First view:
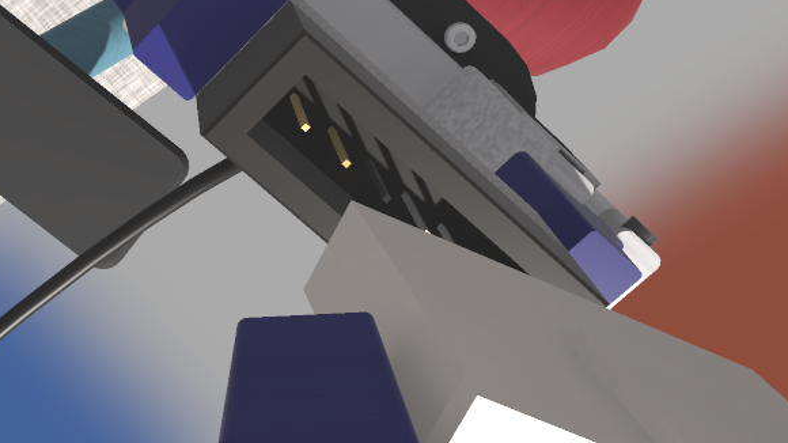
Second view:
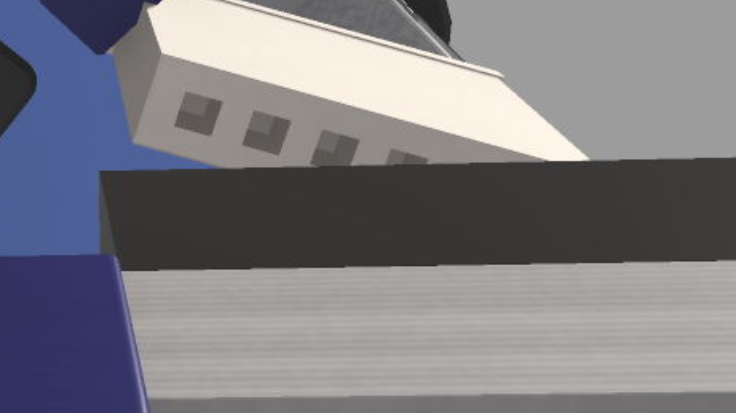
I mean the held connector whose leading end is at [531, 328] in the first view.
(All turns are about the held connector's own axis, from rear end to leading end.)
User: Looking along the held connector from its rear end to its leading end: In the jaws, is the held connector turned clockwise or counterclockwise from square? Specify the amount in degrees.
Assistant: clockwise, 29 deg

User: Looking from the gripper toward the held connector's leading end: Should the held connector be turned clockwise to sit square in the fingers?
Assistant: no

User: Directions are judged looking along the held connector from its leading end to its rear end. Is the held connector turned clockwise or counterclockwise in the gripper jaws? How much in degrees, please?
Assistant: counterclockwise, 29 deg
